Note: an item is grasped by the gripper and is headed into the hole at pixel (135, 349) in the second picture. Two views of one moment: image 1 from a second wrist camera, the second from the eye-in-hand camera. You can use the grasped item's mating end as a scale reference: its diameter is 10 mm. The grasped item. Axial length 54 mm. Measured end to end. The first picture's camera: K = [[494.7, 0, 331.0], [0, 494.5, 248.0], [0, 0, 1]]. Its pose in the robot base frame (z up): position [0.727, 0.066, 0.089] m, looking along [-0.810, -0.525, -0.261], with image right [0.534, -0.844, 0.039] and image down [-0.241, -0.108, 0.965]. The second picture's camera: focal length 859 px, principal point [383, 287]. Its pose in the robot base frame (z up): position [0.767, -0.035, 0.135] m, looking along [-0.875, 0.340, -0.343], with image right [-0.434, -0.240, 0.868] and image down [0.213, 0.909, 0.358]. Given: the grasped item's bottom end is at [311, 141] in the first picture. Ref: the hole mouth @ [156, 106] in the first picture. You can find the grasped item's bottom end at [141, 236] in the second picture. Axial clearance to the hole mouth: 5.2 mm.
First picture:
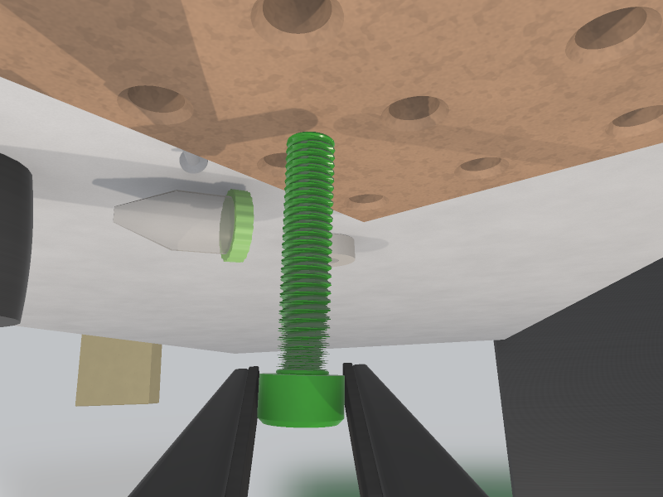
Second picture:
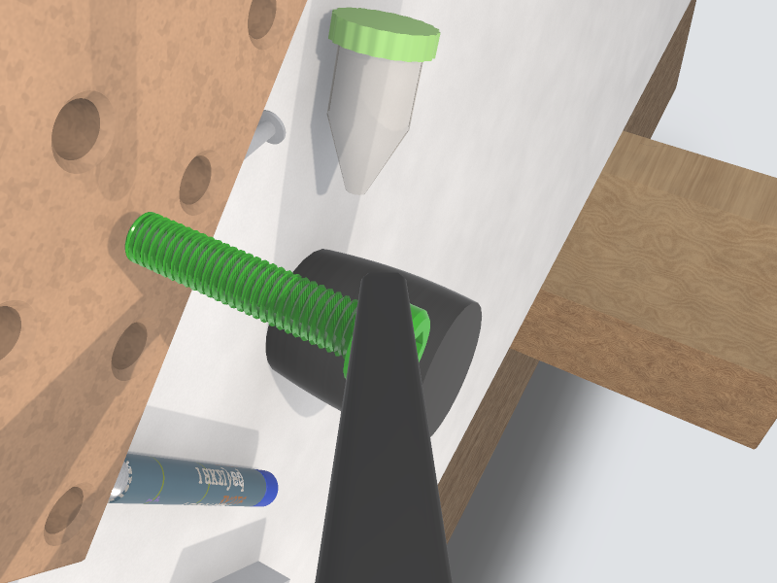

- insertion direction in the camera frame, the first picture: [-0.04, -0.96, 0.26]
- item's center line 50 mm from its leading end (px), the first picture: [301, 399]
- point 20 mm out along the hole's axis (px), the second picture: [215, 388]
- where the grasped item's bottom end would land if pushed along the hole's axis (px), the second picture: [119, 226]
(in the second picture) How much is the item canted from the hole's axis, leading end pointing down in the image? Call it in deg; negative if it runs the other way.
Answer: 0
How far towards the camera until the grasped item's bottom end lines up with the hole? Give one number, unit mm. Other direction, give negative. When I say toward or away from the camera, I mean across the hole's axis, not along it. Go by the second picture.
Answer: -23
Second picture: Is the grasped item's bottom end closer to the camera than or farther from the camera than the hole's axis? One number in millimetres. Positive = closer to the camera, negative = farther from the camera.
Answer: 23
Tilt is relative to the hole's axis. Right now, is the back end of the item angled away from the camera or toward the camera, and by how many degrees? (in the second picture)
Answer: Away from the camera, 4 degrees
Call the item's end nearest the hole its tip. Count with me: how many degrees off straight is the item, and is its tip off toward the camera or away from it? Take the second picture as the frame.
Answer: 4 degrees, toward the camera.
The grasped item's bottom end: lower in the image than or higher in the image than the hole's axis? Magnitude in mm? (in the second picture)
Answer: higher, 20 mm
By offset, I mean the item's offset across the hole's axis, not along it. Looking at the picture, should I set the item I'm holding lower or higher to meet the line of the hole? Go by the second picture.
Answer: lower
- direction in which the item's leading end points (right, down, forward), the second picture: [-0.88, -0.38, 0.28]
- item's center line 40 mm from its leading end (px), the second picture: [336, 323]
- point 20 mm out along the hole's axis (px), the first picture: [150, 204]
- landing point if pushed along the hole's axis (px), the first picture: [310, 118]
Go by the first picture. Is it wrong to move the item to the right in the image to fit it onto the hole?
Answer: Yes
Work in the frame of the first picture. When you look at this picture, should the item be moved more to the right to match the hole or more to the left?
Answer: left
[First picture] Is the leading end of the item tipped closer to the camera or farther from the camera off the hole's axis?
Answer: closer
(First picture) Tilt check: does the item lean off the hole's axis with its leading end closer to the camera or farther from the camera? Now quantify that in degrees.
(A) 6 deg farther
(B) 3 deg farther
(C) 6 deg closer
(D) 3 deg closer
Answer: D
